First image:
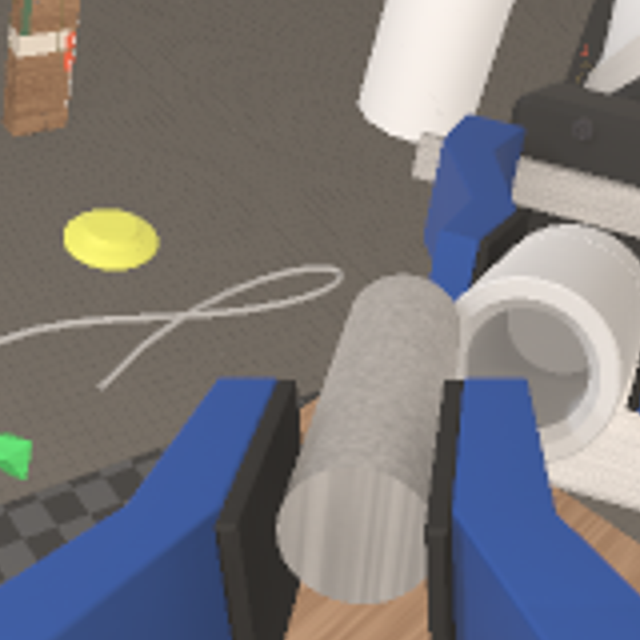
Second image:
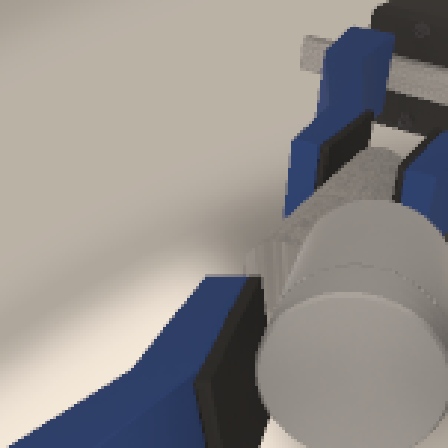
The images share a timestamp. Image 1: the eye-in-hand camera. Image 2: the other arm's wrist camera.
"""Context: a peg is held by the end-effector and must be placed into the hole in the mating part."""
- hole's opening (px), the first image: (524, 373)
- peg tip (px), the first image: (404, 327)
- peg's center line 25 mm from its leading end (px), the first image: (384, 412)
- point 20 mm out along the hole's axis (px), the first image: (484, 429)
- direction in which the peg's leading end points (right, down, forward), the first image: [0.03, -0.37, 0.93]
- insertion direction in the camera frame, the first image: [0.26, -0.28, 0.93]
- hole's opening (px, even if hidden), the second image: (376, 272)
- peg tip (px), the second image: (281, 280)
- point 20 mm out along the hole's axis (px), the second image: (385, 228)
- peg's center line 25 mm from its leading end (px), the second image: (336, 223)
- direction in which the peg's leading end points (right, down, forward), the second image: [-0.27, 0.42, -0.87]
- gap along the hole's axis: 2 mm
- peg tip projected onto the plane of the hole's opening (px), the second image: (279, 285)
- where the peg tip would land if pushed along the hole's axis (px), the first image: (409, 323)
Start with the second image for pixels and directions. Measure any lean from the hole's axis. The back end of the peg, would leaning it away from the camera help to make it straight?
Yes
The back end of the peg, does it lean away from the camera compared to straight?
No
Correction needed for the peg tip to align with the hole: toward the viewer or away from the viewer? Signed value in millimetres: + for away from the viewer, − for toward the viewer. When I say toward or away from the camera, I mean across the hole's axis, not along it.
-8
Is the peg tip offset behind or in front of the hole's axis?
behind
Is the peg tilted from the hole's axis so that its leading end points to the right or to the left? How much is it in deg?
12.6° left
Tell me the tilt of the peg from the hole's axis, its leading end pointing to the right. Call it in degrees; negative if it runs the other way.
-12.6
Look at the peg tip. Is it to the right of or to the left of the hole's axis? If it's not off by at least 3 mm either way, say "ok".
left
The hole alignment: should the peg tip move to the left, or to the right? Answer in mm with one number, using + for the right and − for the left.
15
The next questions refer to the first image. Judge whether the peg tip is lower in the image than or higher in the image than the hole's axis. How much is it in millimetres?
6 mm higher
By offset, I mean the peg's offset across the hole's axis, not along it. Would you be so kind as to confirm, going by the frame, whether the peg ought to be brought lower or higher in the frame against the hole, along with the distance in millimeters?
Lower, 6 mm
